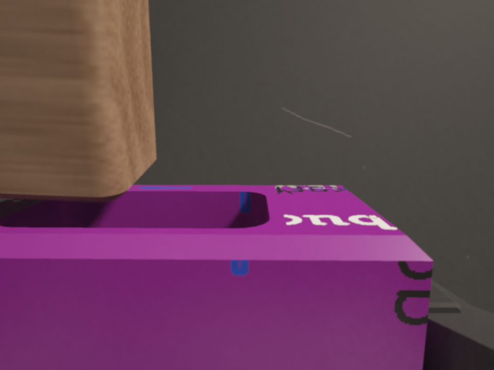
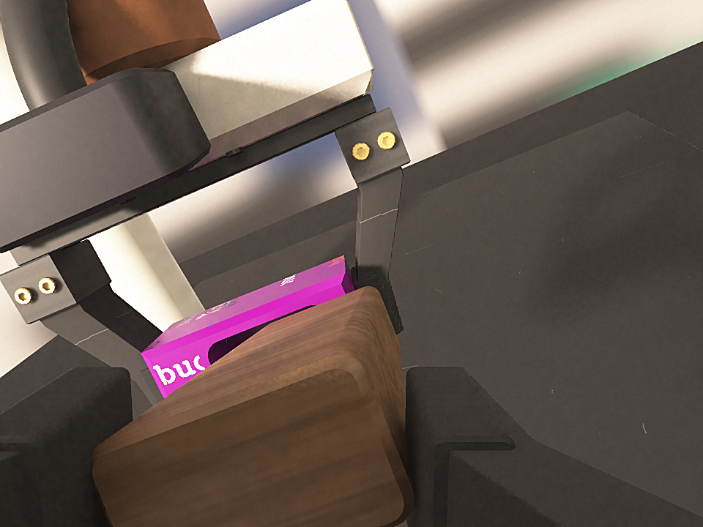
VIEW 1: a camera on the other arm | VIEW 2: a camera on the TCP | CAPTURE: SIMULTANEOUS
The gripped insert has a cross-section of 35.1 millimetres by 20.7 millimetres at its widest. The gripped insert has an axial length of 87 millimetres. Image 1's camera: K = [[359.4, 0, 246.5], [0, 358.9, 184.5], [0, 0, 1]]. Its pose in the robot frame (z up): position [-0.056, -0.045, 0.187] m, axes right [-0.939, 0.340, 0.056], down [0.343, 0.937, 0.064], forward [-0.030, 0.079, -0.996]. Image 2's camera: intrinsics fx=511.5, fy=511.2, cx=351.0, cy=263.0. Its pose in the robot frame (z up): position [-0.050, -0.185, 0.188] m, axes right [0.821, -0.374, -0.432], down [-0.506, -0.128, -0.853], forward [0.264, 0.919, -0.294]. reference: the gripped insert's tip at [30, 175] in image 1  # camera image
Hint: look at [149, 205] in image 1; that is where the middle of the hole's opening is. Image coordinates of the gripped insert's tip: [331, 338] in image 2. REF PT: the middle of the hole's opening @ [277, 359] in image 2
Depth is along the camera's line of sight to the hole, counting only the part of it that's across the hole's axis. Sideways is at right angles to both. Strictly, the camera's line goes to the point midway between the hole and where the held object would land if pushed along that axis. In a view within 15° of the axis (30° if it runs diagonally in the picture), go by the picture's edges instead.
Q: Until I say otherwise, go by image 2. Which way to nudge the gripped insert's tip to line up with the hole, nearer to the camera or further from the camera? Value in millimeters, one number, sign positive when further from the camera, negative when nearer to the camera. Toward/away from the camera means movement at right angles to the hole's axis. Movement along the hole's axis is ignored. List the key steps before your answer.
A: Image 2: leading end at [331, 338], hole at [277, 359]
Image 1: leading end at [30, 175], hole at [149, 205]
Let g be the gap along the axis, d the offset away from image 2's camera, and s the offset to the right in image 2
s ≈ 14.0 mm
In image 2 it looks -9.6 mm out along the axis: 0.38 g + 0.92 d - 0.11 s = -9.6
In image 1 it looks 5.8 mm out along the axis: 0.97 g + 0.15 d + 0.18 s = 5.8
Solving: g = 5.1 mm, d = -10.9 mm
So: 10.9
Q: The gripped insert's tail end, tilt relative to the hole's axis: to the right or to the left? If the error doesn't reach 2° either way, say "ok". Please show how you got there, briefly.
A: Leading end at [331, 338]
50 mm back along its center line: [300, 391]
If it were straight, that would be at [327, 426]
The difference has a component of 33.1 px to the left
At about 5.38 px/mm, that's 33.1 / 5.38 = 6.2 mm
Its tail end leans asin(6.2 / 50) = 7° that way, so its leading end points to the right
So: Left
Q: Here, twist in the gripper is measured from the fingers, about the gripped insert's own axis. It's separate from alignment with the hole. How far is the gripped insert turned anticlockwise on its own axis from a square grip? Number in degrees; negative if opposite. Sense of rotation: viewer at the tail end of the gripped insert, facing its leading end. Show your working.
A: Across its leading end, its midline runs from [319, 308] to [343, 368]
Square in the fingers, that would run from [331, 306] to [331, 370]
So it's rolled about 22° anticlockwise
So: 22
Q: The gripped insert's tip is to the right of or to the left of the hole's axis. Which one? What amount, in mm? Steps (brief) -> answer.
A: Leading end at [331, 338], hole at [277, 359]
Gap along the axis ≈ 5.2 mm
Pushed straight in, it lands at [331, 332]
Its miss has a component of 48.0 px to the right
Scale that way ≈ 3.42 px/mm
Offset = 48.0 / 3.42 = 14.0 mm
So: Right, 14.0 mm
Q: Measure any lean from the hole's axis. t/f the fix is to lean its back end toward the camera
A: false
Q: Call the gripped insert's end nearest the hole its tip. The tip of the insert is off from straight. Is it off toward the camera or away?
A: away
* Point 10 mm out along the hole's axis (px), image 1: [146, 143]
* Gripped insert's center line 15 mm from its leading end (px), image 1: [12, 73]
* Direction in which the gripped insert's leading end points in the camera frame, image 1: [-0.04, 0.94, 0.34]
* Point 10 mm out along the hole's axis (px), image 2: [273, 372]
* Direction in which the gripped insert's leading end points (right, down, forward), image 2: [0.07, -0.05, 1.00]
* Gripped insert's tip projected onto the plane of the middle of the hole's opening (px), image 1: [34, 207]
